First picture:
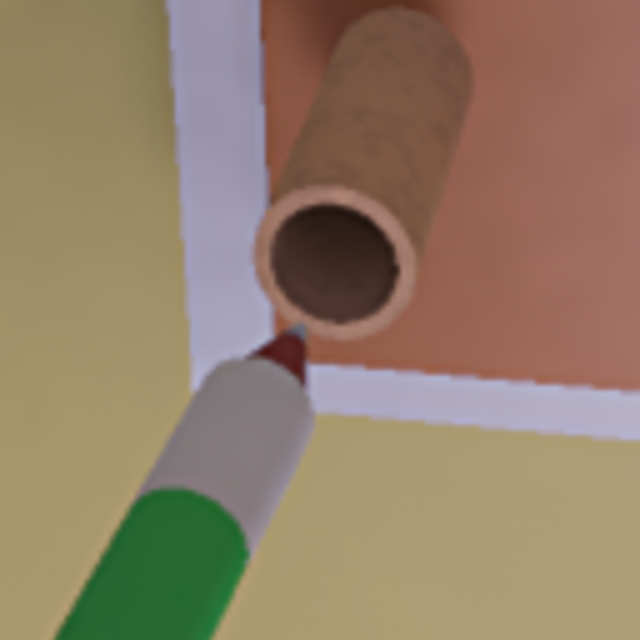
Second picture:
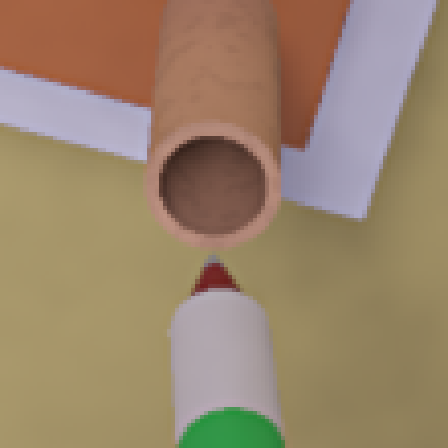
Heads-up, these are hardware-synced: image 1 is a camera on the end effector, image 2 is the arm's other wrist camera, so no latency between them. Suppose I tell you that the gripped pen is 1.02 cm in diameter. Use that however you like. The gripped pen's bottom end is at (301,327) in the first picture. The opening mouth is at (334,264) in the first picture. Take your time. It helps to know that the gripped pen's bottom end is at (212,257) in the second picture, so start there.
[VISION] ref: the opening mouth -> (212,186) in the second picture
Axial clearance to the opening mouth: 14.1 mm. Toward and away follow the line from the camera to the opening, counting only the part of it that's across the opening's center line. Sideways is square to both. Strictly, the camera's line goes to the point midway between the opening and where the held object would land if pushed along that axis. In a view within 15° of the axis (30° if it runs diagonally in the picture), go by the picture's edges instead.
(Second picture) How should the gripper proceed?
Swing the gripped pen's tail end 4° left, pivoting on its leading end. Shift the gripped pen 1.1 mm towards the camera. Then slide it straight in.
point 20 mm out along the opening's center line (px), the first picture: (295,370)
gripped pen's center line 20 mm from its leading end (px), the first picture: (240,441)
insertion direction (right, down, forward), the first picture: [0.10, -0.66, 0.75]
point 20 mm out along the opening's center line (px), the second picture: (208,276)
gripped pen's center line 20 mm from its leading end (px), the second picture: (222,360)
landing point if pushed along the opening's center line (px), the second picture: (215,195)
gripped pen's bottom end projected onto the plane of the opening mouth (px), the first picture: (328,254)
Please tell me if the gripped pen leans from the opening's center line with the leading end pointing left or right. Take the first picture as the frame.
right
